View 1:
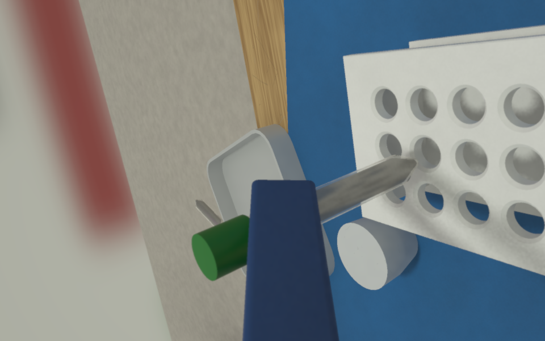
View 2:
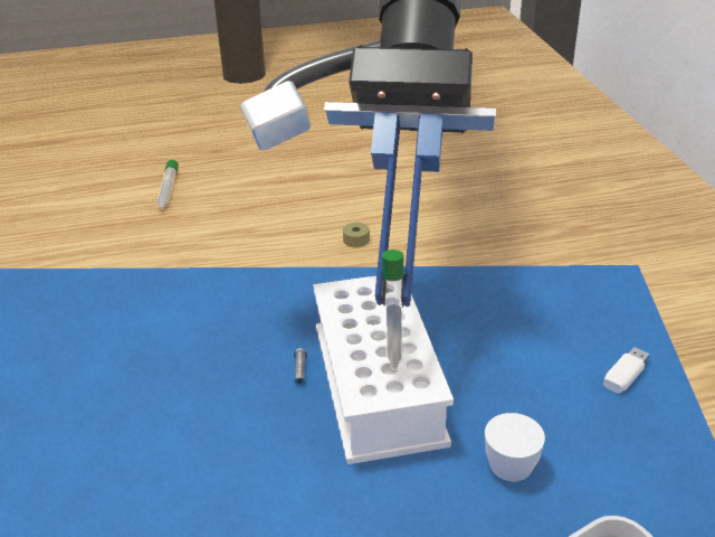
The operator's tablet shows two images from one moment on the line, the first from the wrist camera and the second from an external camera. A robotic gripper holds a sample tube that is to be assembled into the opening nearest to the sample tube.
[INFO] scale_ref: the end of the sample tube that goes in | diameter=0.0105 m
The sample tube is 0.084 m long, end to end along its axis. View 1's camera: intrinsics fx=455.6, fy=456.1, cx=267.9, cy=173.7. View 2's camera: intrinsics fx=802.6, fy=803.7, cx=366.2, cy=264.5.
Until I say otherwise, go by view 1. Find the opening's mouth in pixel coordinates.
[424, 153]
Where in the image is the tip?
[415, 161]
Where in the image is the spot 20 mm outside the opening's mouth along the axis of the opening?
[382, 170]
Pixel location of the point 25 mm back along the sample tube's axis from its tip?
[366, 184]
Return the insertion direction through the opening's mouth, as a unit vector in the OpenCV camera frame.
[0.83, -0.29, 0.48]
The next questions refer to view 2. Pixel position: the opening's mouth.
[389, 367]
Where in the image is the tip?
[394, 369]
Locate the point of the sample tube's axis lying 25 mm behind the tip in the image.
[394, 337]
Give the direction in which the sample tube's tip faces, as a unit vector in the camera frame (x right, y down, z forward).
[0.03, 0.85, 0.53]
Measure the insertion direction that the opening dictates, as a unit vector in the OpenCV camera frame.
[0.02, 0.82, 0.58]
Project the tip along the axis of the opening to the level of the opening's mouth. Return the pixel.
[394, 370]
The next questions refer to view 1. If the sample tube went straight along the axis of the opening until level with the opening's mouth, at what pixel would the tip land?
[417, 161]
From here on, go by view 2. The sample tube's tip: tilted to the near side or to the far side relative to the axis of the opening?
Near side
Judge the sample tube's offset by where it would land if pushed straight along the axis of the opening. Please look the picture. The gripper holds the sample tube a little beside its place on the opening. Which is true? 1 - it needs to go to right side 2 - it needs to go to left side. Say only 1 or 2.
2
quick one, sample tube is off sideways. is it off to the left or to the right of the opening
to the right
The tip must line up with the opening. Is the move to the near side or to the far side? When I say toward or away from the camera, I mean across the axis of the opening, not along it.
Far side
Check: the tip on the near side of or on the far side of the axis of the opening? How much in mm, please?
2.6 mm to the near side
